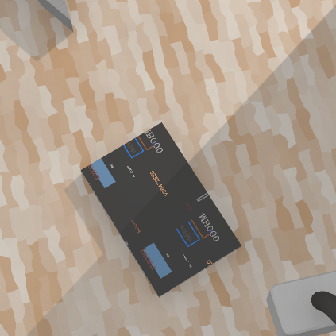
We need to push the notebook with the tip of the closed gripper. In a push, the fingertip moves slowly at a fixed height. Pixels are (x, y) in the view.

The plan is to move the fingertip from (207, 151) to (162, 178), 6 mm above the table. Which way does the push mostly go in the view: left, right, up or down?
left

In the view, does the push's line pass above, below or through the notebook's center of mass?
Above it

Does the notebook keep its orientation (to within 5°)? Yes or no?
No
